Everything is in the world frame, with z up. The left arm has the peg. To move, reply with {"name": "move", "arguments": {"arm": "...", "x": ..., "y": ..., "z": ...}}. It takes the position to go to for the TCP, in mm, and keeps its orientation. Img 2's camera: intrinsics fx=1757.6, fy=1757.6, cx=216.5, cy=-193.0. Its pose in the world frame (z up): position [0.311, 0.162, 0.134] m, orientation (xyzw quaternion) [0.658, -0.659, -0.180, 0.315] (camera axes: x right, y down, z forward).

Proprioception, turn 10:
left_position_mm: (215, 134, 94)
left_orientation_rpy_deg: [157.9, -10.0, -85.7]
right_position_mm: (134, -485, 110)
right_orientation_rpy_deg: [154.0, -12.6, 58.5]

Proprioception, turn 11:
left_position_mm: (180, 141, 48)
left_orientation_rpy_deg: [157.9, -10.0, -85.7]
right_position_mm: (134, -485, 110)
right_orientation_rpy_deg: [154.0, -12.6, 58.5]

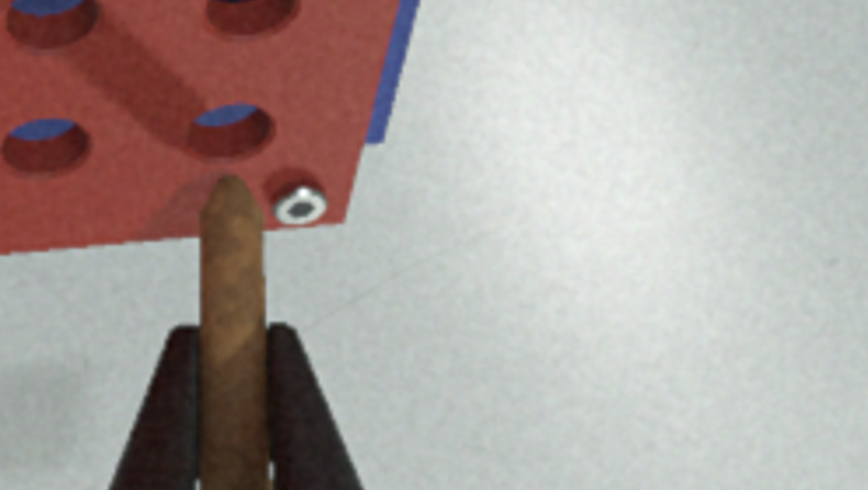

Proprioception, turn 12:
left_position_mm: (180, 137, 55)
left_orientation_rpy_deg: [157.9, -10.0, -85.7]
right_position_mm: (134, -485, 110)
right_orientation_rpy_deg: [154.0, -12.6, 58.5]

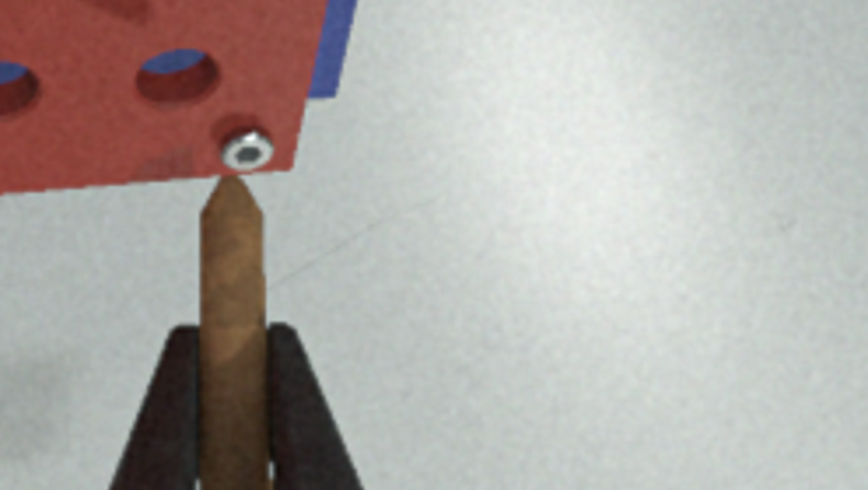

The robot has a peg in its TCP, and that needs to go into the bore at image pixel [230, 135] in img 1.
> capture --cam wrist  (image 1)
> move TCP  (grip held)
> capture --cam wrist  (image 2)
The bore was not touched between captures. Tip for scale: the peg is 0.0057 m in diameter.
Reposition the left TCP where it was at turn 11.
{"name": "move", "arguments": {"arm": "left", "x": 180, "y": 141, "z": 48}}
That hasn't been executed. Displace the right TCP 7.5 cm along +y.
{"name": "move", "arguments": {"arm": "right", "x": 134, "y": -410, "z": 110}}
